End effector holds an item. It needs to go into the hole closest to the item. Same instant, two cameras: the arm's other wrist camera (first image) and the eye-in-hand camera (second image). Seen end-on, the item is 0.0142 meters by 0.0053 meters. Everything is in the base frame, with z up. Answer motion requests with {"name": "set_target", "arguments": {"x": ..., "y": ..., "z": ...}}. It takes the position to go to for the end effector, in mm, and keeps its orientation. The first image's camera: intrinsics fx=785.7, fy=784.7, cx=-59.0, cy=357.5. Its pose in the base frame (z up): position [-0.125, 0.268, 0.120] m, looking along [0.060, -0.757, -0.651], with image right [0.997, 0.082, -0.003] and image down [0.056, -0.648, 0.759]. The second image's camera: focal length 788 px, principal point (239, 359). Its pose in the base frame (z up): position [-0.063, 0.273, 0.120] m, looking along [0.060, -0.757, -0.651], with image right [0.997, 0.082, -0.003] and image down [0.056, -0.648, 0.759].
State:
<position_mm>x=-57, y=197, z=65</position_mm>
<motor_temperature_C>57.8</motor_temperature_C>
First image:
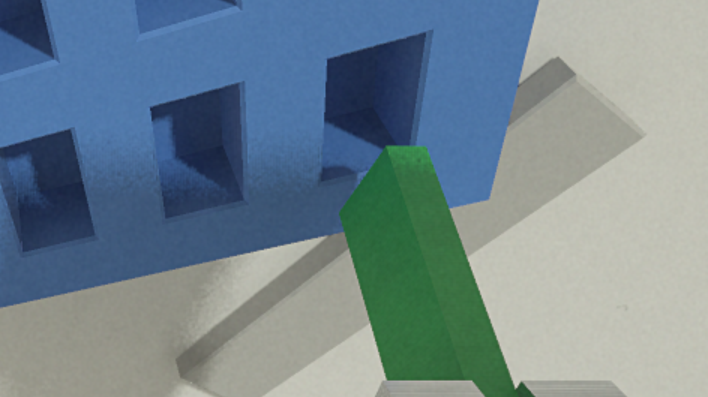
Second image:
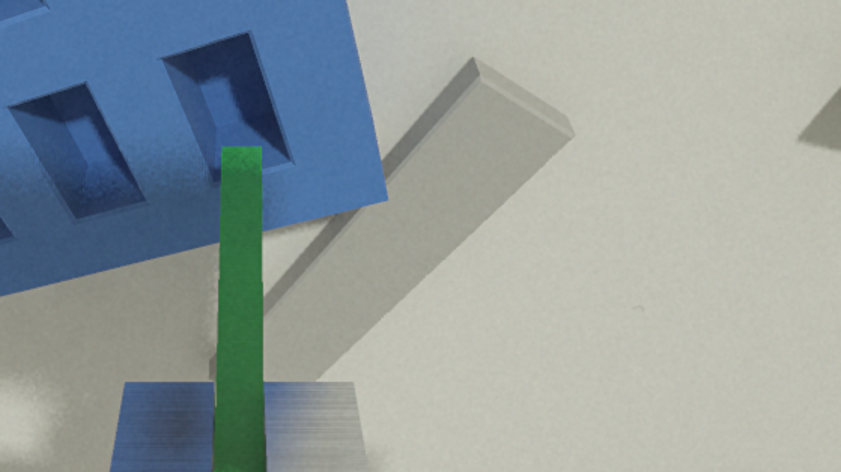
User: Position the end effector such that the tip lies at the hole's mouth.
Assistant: {"name": "set_target", "arguments": {"x": -59, "y": 203, "z": 59}}
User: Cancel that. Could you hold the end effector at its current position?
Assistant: {"name": "set_target", "arguments": {"x": -57, "y": 197, "z": 65}}
